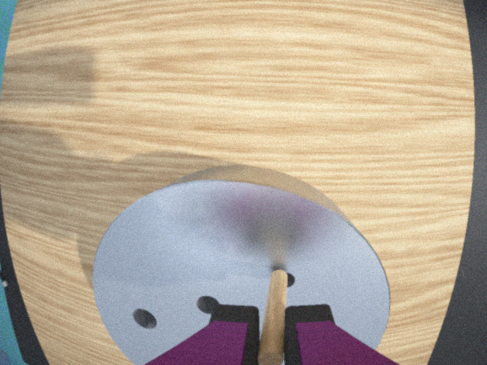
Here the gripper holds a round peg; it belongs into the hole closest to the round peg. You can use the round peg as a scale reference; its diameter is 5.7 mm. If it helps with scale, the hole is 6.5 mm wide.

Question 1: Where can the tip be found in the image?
(279, 276)
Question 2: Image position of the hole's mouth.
(285, 280)
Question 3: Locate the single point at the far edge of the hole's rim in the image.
(286, 287)
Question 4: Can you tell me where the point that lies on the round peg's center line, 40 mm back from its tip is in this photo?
(270, 359)
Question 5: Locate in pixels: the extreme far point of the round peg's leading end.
(279, 283)
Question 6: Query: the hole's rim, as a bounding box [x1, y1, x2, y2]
[276, 272, 295, 287]
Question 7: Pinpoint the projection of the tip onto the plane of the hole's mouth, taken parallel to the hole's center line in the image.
(278, 273)
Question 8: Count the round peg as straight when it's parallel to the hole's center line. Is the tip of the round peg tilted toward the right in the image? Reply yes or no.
yes
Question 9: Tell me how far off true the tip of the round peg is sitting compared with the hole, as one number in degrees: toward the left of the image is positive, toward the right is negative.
-4°
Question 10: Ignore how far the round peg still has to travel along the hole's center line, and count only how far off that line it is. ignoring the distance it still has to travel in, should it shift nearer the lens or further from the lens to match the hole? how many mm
further from the lens, 3.2 mm
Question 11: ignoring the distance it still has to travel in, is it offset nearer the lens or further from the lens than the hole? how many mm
nearer the lens, 3.2 mm
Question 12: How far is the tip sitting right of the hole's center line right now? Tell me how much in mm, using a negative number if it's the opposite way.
-2.3
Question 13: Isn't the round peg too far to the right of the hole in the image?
No
